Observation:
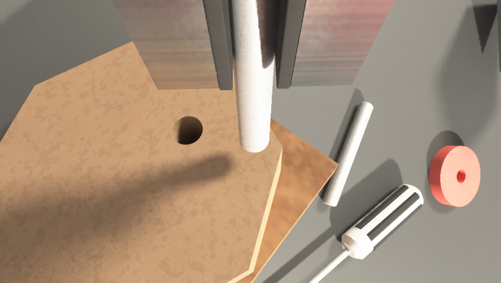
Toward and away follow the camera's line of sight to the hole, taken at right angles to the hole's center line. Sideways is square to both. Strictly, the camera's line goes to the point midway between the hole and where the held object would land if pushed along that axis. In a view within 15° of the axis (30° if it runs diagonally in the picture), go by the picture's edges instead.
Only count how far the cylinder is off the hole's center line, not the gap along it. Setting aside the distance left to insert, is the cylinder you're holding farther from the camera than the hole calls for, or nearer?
Nearer

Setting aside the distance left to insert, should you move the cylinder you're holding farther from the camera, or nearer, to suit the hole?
Farther

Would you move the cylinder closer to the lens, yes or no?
No

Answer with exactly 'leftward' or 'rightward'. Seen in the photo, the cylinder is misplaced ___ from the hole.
rightward

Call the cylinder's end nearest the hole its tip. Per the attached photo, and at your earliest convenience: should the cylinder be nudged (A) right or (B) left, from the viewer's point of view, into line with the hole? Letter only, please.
B

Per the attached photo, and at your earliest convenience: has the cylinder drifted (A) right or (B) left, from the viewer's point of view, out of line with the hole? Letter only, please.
A

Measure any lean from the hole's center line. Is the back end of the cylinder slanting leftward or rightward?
It slants rightward.

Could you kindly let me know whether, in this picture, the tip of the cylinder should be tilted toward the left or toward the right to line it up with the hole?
The tip should be tilted toward the right.

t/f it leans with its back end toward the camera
false

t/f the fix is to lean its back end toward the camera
true

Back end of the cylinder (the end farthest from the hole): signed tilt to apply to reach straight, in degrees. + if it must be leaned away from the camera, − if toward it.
-8°
